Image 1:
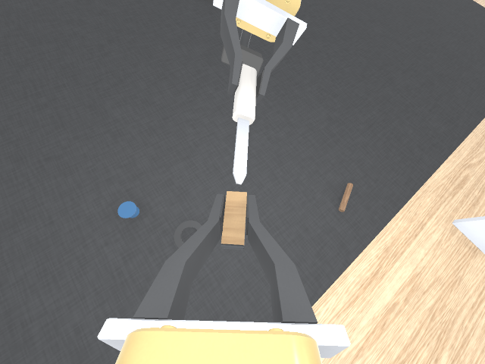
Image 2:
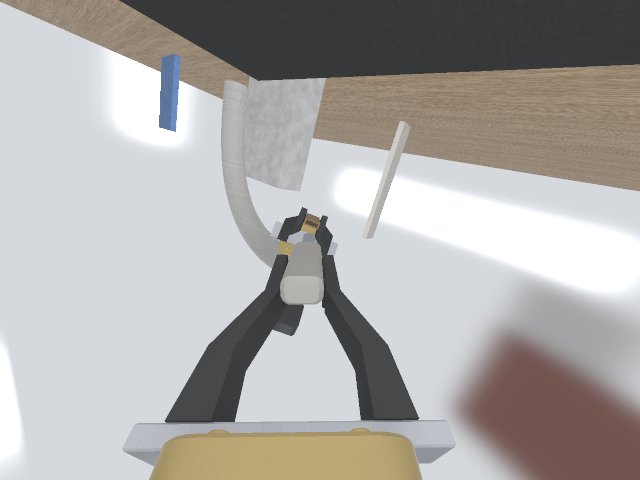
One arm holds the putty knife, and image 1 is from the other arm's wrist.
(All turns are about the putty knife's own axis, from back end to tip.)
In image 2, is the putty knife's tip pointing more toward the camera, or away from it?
away
